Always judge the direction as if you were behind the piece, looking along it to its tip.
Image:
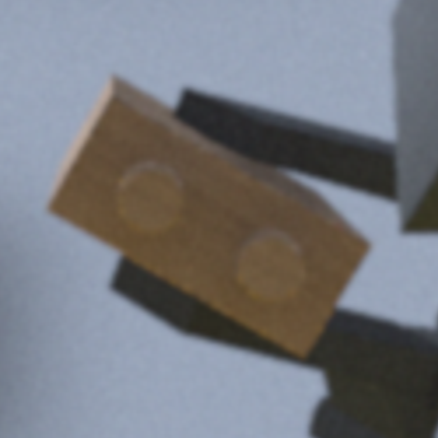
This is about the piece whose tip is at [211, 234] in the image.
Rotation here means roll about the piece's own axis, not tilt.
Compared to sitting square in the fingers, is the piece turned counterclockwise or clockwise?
counterclockwise
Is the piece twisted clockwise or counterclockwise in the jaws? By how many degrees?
counterclockwise, 10 deg
